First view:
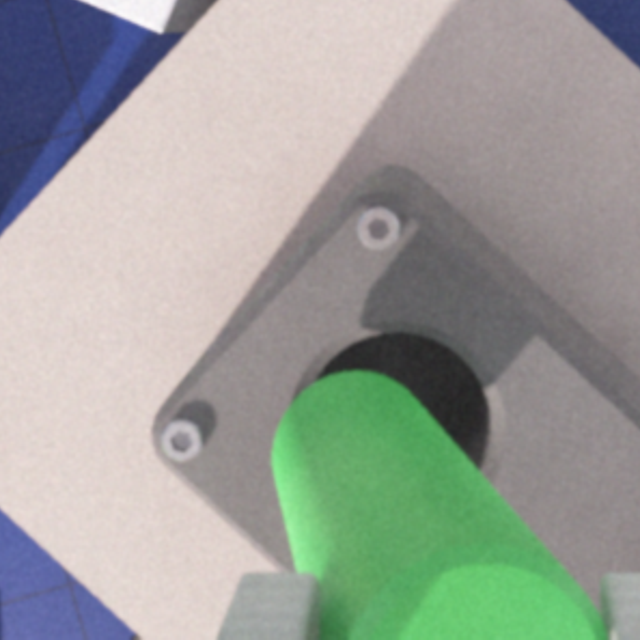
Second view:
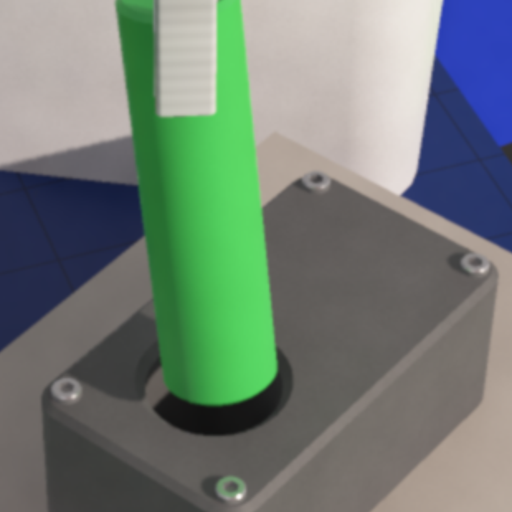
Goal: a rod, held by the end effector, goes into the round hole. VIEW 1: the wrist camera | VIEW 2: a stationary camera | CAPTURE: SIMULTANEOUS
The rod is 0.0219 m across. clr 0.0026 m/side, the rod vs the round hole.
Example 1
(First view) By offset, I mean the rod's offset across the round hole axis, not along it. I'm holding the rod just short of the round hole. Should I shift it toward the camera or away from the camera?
I should shift it toward the camera.
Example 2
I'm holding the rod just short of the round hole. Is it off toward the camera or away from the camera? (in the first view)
It's off away from the camera.
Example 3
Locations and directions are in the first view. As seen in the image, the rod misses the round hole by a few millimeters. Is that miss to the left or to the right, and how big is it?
To the left, 5.4 mm
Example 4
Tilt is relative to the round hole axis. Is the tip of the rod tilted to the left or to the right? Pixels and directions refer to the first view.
The tip is tilted to the left.
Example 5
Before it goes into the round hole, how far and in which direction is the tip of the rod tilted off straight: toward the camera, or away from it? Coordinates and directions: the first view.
8° away from the camera
